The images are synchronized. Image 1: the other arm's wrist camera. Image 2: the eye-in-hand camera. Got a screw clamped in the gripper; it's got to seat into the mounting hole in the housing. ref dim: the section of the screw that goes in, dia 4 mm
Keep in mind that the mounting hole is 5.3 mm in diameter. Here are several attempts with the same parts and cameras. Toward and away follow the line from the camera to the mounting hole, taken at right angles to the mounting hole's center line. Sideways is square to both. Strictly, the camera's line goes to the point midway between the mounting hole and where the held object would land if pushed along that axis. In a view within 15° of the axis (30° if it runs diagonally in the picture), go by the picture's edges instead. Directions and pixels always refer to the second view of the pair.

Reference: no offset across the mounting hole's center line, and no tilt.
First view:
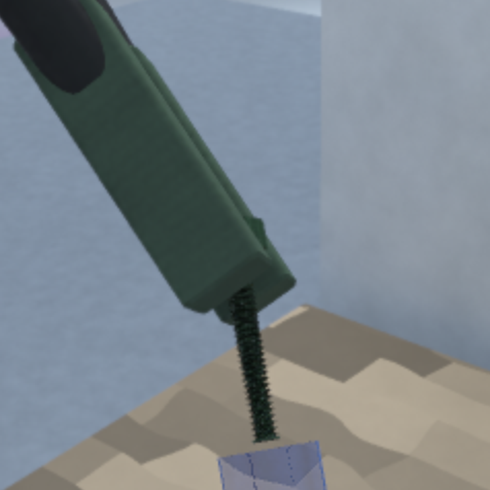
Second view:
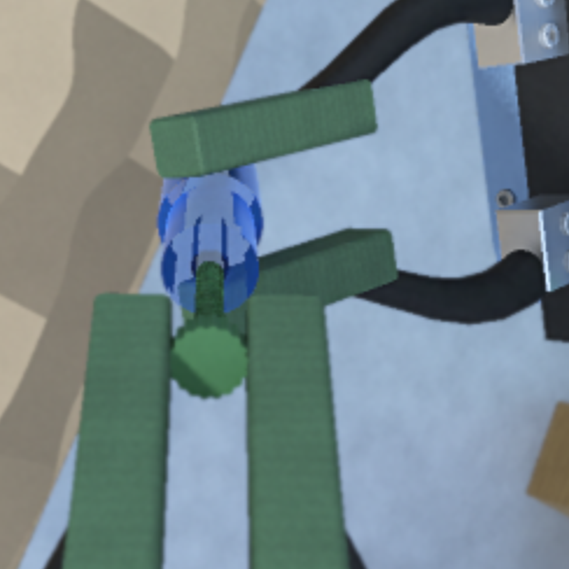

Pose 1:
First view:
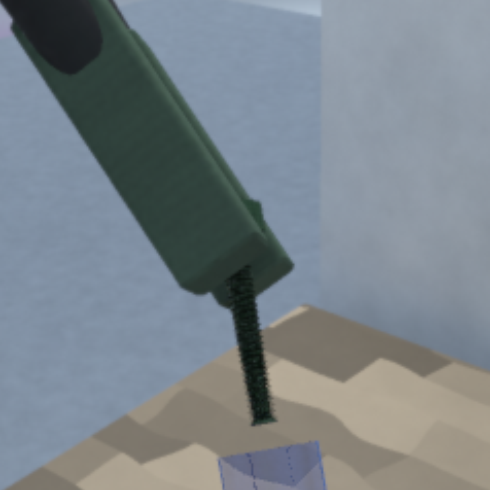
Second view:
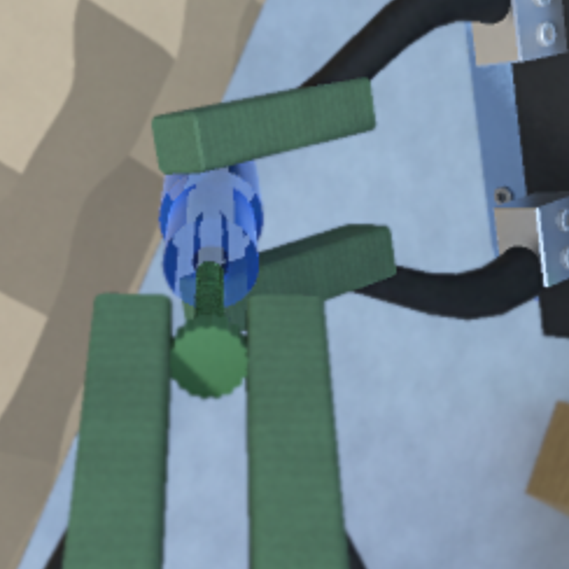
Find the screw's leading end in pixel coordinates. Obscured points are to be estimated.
[209, 272]

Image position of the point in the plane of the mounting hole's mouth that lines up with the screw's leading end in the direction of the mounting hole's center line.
[209, 264]

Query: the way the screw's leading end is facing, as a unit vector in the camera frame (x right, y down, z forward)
[0.00, -0.34, 0.94]

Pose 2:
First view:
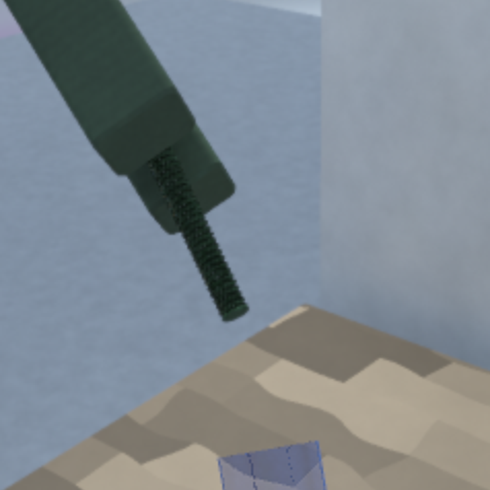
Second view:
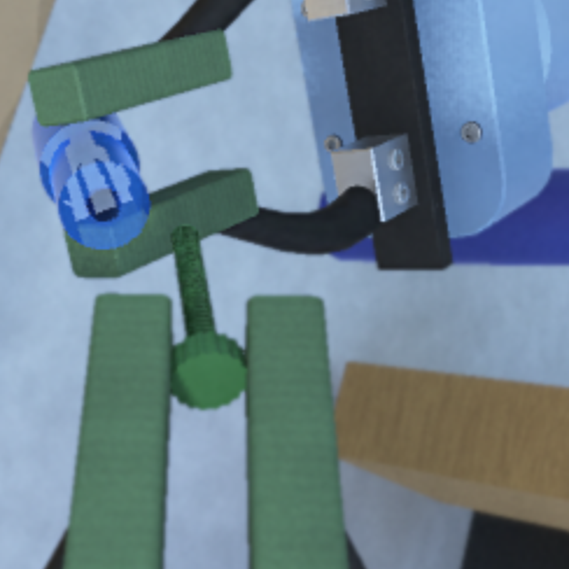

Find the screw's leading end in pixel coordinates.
[184, 234]

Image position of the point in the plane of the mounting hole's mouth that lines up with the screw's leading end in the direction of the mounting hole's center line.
[163, 197]

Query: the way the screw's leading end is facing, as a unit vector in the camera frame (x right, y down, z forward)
[-0.12, -0.61, 0.79]

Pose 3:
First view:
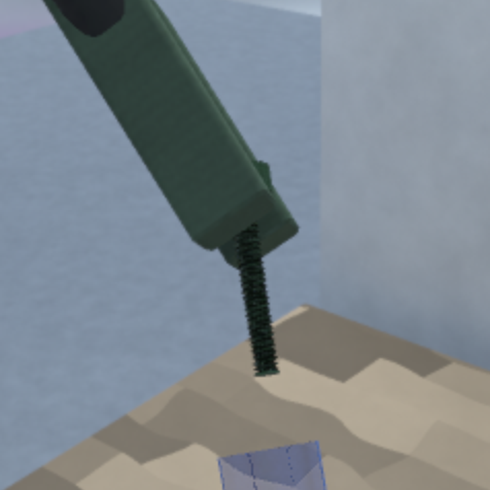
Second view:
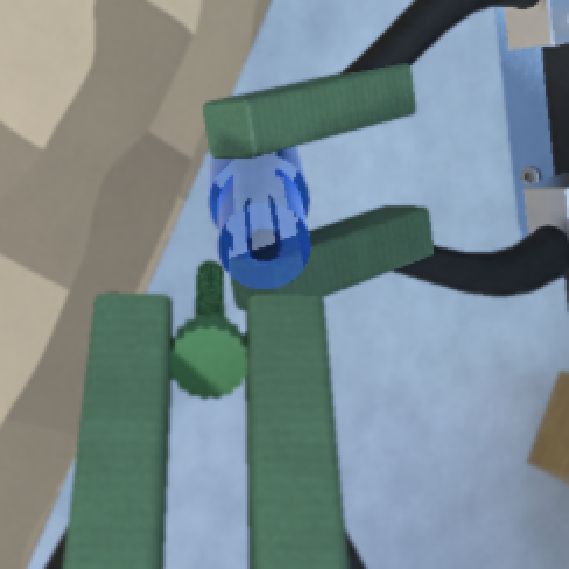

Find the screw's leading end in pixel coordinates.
[210, 272]

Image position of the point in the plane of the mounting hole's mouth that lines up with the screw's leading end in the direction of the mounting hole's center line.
[210, 245]

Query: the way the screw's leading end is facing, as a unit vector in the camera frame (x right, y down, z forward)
[0.00, -0.35, 0.94]
